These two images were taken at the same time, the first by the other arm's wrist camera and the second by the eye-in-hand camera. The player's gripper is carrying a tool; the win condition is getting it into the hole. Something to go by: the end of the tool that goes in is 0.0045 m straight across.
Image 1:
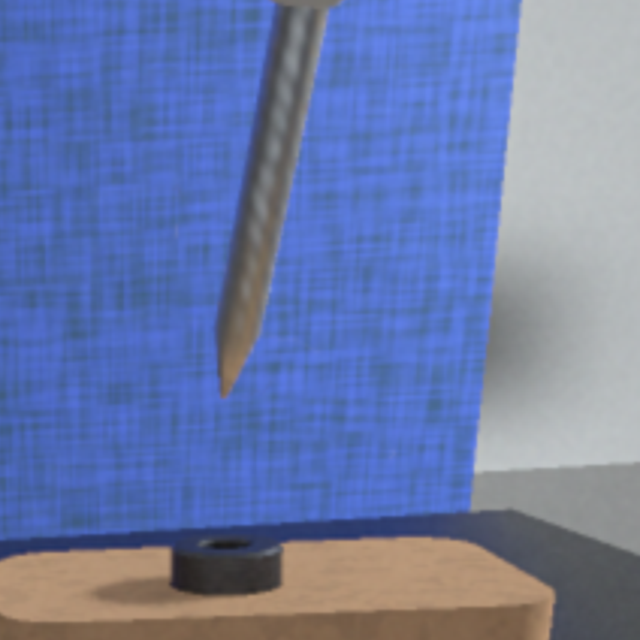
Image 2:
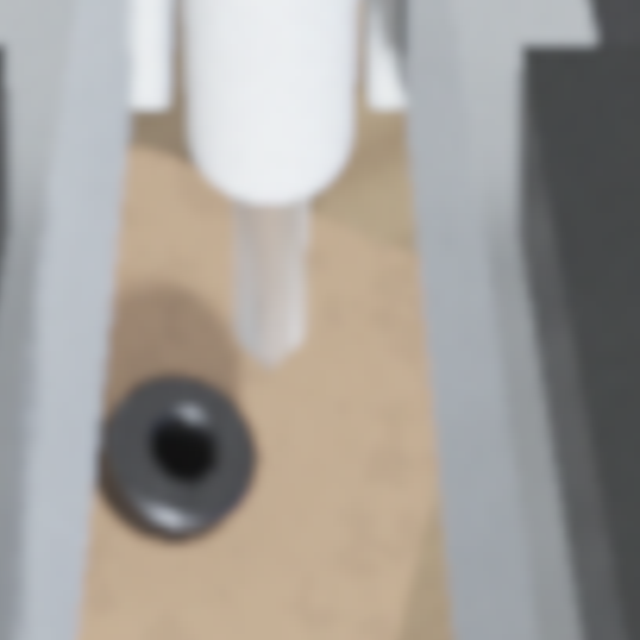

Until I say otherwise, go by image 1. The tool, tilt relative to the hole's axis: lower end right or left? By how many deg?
left, 9°

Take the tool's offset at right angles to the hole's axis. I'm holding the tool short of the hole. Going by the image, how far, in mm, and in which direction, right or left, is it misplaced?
0.8 mm, left

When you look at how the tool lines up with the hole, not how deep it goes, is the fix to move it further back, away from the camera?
No

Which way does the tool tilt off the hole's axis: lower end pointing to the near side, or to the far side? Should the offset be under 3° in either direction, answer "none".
far side
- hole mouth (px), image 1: [226, 543]
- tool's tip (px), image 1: [223, 397]
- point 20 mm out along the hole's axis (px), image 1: [233, 336]
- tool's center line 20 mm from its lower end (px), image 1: [266, 182]
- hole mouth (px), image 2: [185, 446]
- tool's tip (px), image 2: [270, 365]
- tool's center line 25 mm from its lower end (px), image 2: [270, 206]
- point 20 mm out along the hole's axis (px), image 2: [280, 332]
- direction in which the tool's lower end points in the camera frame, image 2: [0.00, 0.54, 0.84]
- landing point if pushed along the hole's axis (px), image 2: [203, 445]
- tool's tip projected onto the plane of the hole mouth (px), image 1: [218, 541]

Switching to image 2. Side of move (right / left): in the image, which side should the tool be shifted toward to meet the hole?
Left

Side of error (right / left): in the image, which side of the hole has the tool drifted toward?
Right
